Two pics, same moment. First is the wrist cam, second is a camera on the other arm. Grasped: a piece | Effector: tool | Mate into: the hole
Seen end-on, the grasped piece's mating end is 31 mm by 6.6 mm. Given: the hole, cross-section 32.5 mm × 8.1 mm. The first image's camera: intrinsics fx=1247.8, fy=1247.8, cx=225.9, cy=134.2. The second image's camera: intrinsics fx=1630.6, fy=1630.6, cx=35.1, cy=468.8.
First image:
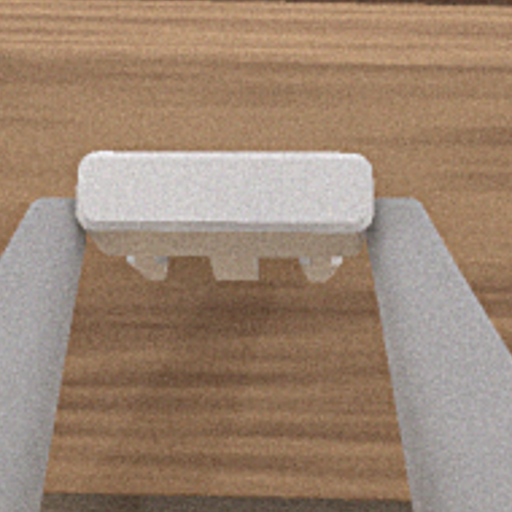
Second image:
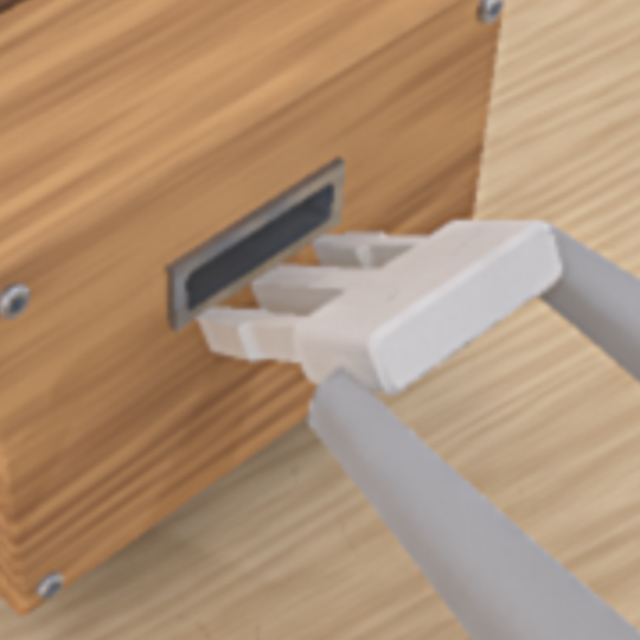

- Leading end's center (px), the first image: x=236, y=259
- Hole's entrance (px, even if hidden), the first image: x=244, y=208
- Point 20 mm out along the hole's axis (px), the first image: x=244, y=254
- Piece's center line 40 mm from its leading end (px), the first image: x=226, y=201
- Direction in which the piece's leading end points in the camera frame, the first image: [0.04, 0.27, 0.96]
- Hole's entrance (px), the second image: x=261, y=246
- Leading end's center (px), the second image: x=270, y=292
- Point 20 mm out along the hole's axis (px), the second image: x=355, y=307
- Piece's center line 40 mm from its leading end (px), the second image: x=440, y=304
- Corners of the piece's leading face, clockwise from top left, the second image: x=196, y=316, x=326, y=233, x=339, y=269, x=212, y=353
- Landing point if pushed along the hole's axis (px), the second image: x=256, y=283
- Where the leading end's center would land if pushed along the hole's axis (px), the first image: x=237, y=251
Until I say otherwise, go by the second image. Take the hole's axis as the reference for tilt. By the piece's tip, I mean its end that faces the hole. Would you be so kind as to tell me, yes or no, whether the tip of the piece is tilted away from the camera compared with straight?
Yes
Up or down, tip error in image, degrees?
Down 17.2°
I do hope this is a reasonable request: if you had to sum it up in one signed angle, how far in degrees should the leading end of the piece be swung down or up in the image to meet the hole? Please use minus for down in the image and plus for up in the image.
+17.2°
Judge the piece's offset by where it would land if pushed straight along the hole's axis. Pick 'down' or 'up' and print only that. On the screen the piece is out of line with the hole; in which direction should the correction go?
up
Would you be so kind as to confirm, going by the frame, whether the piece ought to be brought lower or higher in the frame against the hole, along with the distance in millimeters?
Higher, 5 mm
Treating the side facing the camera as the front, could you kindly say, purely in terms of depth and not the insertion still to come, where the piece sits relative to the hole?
Behind it
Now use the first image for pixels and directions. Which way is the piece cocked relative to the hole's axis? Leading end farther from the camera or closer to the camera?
Farther
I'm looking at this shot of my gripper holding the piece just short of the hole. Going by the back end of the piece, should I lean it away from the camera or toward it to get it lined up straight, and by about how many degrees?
Away from the camera, 31.1°
